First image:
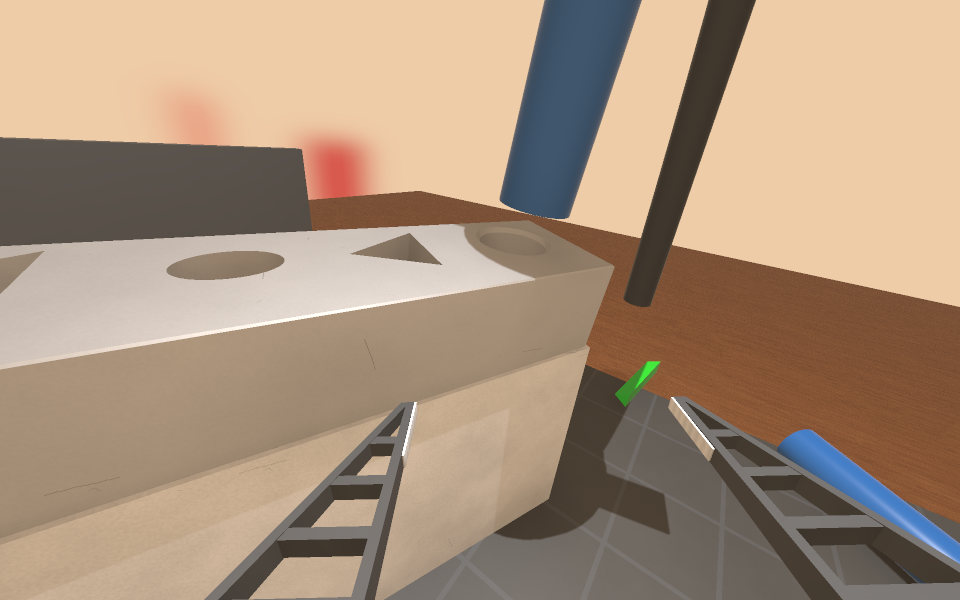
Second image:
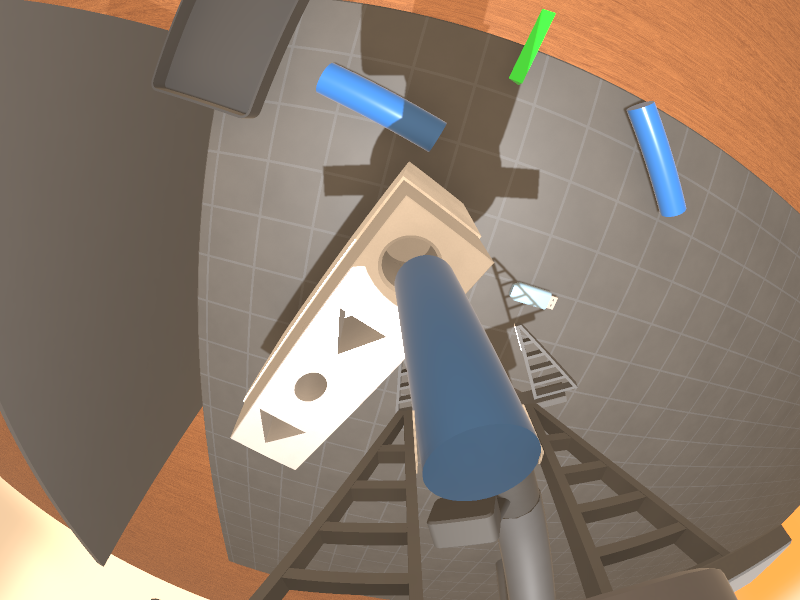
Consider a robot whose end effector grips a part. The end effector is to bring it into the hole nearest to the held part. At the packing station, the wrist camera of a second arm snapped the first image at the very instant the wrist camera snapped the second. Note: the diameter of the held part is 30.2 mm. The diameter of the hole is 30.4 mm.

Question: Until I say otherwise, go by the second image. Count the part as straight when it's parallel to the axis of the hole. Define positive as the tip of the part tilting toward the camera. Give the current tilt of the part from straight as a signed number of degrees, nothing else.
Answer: -2
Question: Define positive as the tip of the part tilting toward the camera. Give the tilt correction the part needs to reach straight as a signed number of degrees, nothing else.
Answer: 2
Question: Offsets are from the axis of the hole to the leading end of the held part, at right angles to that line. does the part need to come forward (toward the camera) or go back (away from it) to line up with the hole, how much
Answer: forward, 3.2 mm
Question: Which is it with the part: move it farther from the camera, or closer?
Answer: Move it closer to the camera, 3.2 mm.
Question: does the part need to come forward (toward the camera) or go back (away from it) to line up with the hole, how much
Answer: forward, 3.2 mm
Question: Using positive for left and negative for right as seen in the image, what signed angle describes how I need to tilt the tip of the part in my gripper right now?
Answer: -3°
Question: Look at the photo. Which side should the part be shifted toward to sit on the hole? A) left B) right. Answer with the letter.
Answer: A
